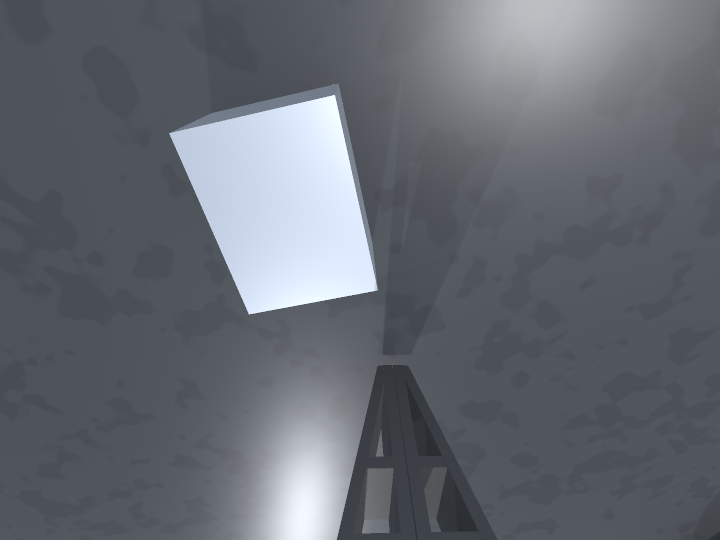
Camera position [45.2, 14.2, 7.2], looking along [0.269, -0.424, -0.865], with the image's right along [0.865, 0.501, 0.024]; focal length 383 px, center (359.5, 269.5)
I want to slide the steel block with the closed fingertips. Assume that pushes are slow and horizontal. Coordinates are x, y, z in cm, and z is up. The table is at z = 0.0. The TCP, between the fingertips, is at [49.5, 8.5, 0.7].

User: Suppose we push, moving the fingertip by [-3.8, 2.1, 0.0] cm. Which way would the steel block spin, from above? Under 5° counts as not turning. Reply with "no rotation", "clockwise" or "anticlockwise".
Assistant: clockwise

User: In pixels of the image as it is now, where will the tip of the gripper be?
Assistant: [280, 254]

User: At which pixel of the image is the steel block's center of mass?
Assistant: [293, 200]

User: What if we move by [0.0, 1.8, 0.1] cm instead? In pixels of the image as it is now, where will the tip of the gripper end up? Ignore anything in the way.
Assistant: [435, 344]
